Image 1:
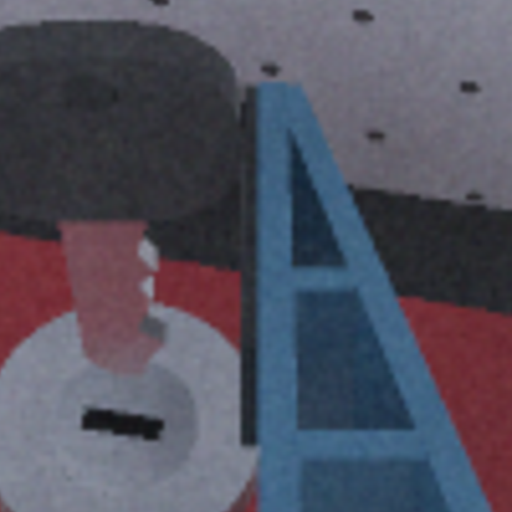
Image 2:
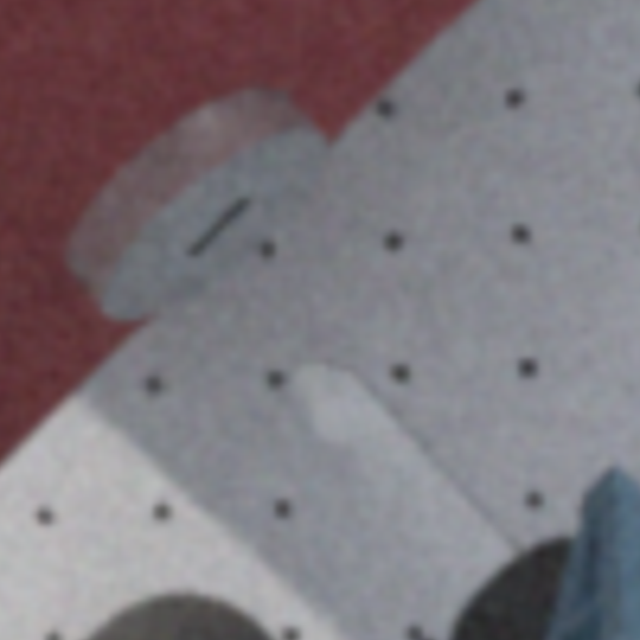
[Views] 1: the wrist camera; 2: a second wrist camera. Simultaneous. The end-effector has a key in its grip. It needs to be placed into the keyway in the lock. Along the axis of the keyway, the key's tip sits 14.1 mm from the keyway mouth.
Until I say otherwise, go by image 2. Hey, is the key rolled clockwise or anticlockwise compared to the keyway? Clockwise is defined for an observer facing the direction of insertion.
Anticlockwise
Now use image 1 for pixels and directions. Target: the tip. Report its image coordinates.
x=131, y=366
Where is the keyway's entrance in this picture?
x=122, y=424
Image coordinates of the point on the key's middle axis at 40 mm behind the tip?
x=83, y=58
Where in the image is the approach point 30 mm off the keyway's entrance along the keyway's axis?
x=99, y=235
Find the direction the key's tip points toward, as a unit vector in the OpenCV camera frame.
[0.03, 0.59, 0.80]
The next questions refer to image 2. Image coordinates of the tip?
x=305, y=369
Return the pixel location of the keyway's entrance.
x=218, y=227
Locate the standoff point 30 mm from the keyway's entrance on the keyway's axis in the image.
x=453, y=498
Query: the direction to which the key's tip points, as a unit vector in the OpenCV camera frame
[-0.67, -0.74, 0.04]
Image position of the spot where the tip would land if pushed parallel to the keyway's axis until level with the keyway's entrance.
x=194, y=240
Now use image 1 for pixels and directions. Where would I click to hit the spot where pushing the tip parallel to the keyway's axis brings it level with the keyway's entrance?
x=139, y=446
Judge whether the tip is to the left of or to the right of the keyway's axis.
Right
